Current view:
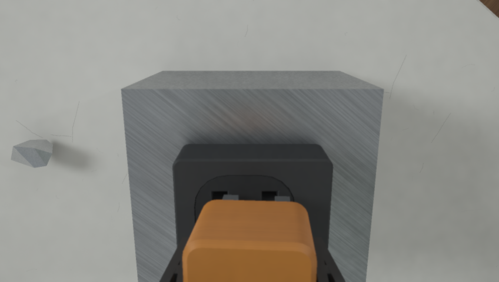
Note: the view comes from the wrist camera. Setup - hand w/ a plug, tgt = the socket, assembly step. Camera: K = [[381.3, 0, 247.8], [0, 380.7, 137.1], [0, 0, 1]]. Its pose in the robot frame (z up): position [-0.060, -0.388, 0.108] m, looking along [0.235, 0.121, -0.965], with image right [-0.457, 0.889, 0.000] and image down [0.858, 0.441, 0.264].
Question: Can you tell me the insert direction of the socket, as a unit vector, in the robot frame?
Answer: [0.00, 0.00, -1.00]
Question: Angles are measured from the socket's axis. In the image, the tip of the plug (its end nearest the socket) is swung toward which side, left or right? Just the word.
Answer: right
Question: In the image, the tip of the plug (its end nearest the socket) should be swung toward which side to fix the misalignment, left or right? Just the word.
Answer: left
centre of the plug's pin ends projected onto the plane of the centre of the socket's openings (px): (256, 217)
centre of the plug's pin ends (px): (256, 219)
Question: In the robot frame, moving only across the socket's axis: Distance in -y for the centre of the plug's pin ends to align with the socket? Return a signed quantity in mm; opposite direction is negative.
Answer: 4.8
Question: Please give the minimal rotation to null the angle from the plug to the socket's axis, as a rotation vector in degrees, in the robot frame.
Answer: [-4, 0, 0]
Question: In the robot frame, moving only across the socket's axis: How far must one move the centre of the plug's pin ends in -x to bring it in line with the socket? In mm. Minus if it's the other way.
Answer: -2.1
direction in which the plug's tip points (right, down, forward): [0.07, -0.23, 0.97]
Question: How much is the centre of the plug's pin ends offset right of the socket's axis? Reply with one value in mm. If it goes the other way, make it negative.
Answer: 5.2
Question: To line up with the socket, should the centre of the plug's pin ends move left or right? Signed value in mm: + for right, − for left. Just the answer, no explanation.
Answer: -5.2
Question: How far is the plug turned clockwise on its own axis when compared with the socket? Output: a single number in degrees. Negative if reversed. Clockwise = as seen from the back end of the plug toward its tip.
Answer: 0
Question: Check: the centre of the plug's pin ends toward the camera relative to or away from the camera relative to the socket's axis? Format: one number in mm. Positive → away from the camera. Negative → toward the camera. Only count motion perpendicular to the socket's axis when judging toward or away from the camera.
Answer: 0.4
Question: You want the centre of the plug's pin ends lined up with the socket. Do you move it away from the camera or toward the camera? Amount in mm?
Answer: toward, 0.4 mm
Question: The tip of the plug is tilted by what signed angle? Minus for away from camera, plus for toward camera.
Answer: -2°
